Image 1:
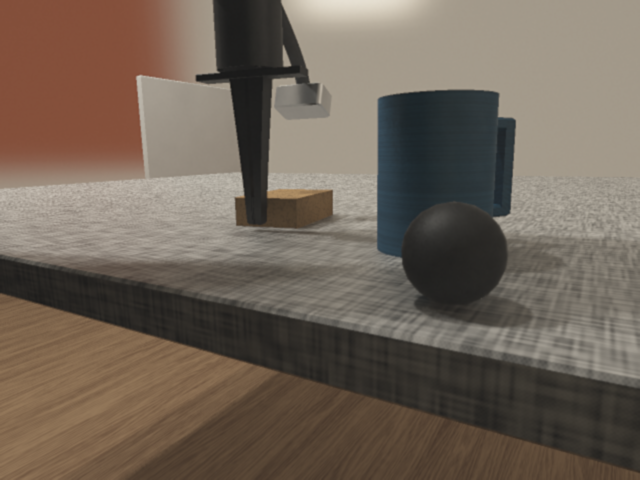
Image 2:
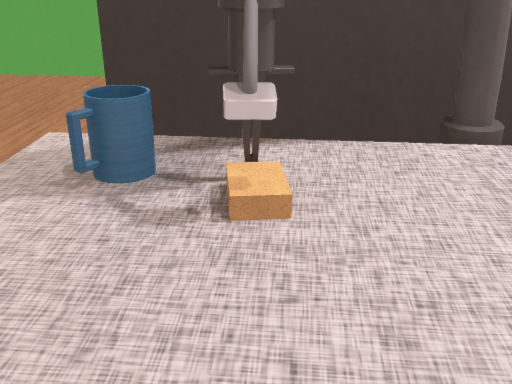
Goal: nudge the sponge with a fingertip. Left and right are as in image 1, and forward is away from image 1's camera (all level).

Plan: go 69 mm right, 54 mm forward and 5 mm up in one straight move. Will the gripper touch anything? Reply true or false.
true
